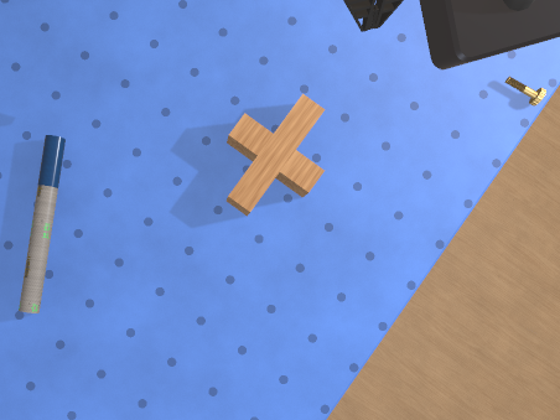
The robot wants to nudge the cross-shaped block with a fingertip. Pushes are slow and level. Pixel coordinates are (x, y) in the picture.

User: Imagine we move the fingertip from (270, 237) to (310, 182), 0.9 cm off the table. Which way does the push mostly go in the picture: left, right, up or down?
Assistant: up

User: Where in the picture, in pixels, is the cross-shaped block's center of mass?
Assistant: (274, 156)

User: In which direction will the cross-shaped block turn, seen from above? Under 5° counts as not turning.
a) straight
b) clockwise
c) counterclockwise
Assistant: c
